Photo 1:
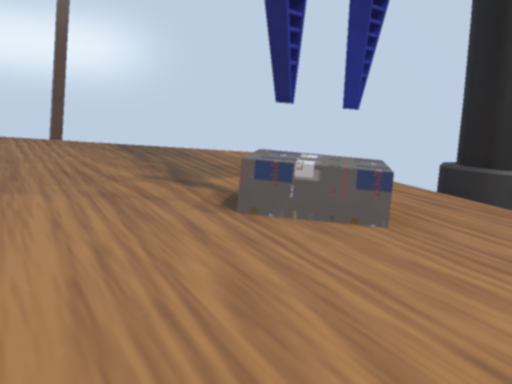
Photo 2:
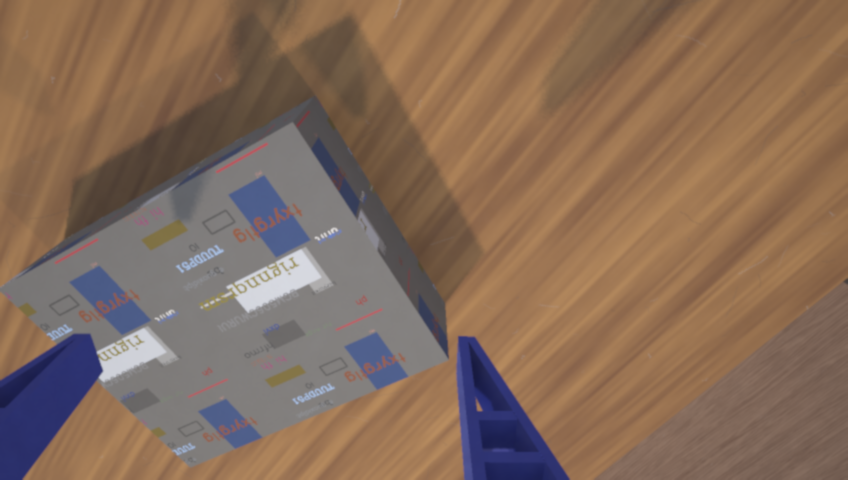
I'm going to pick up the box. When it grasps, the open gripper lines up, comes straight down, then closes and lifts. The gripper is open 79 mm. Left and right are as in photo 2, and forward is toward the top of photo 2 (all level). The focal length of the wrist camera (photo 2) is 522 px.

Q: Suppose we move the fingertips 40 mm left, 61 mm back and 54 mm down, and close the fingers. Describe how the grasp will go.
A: A finger catches its edge, and pushes it aside.

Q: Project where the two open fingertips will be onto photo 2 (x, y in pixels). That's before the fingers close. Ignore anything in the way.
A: (117, 388) and (334, 390)

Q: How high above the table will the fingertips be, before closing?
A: 7 mm
